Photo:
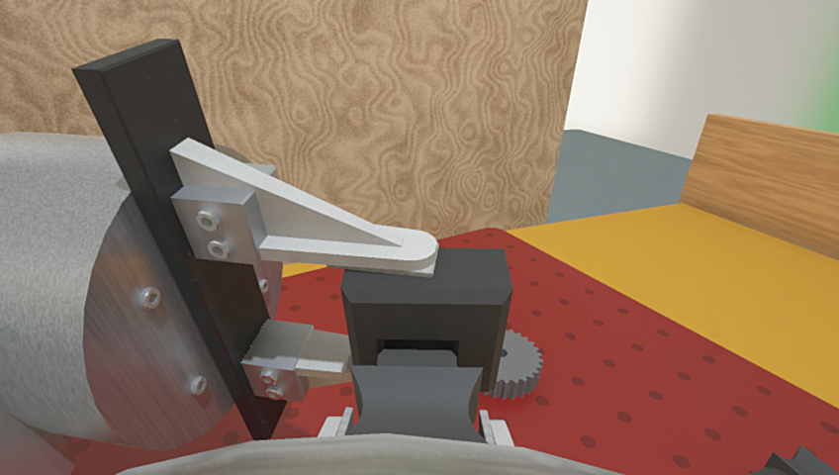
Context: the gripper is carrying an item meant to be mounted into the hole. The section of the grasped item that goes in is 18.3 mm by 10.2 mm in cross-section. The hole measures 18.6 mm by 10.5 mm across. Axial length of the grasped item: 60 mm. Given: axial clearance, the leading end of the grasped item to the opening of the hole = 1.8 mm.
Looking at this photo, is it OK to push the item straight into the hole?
Yes. It's lined up and straight, so push it straight in.
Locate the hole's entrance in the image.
[417, 355]
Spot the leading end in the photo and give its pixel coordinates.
[417, 361]
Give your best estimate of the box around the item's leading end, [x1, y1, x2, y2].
[383, 349, 451, 373]
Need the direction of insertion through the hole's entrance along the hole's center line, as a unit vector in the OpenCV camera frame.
[0.03, -0.61, 0.79]
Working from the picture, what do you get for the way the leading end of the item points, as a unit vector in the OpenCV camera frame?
[0.03, -0.61, 0.79]
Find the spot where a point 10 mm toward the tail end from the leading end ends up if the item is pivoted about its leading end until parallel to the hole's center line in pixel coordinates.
[416, 398]
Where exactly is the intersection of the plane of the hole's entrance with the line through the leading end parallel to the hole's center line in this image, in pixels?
[417, 355]
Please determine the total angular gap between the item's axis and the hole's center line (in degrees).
0
